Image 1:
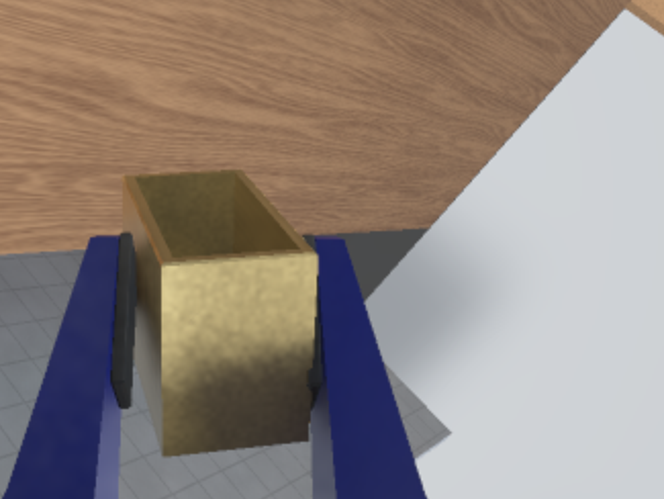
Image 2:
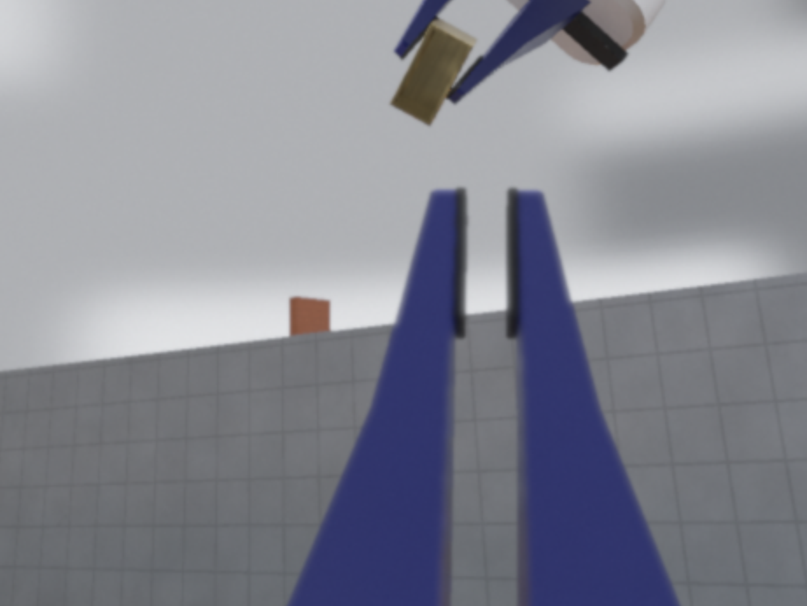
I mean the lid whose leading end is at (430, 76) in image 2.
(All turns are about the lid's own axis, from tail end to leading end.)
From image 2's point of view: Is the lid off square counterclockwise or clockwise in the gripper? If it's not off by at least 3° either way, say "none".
counterclockwise
